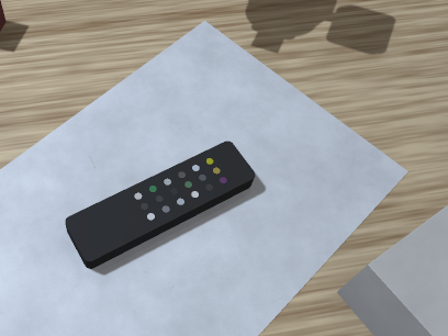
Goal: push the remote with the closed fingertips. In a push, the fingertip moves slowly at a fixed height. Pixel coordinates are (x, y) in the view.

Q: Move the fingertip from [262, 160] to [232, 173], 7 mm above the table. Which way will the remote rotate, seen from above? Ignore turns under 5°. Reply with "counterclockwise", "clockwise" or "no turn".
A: no turn
